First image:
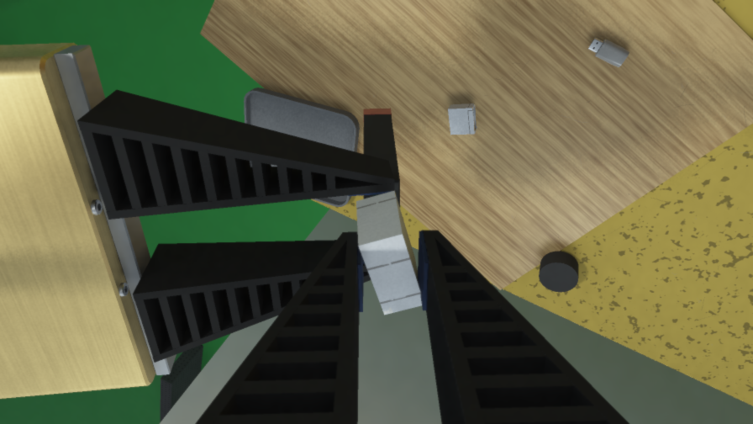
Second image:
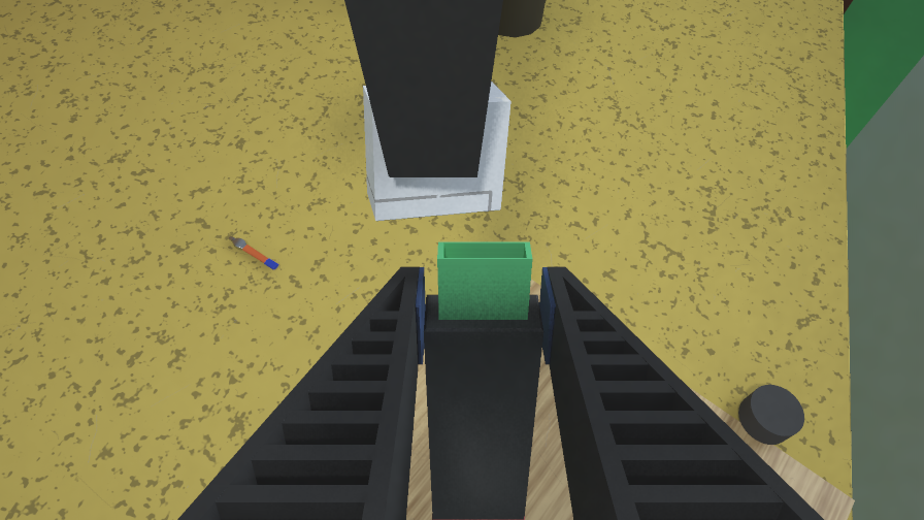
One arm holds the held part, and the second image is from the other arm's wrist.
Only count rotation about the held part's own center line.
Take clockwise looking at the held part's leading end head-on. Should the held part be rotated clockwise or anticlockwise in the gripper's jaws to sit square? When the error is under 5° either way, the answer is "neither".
anticlockwise

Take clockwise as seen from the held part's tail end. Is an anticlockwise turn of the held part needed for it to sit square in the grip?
no

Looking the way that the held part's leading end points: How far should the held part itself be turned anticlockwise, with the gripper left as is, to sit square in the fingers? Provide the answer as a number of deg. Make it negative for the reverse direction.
-15.0
